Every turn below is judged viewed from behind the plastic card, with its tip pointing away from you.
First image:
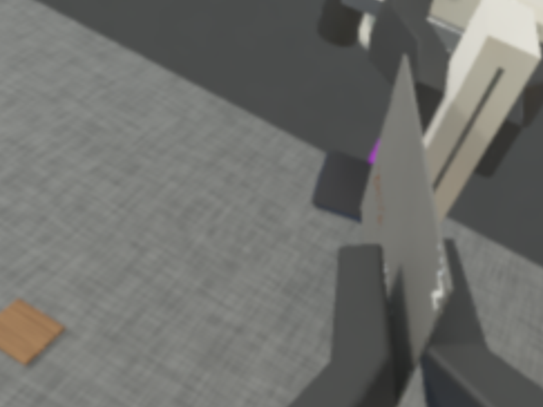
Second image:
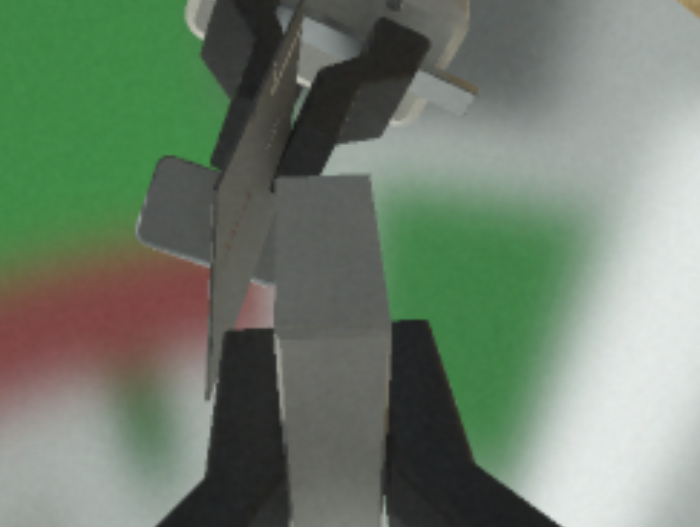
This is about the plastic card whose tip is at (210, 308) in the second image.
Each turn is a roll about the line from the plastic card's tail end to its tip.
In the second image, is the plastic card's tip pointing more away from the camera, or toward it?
Toward
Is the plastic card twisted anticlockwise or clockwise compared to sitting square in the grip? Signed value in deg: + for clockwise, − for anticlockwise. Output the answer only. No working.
+16.1
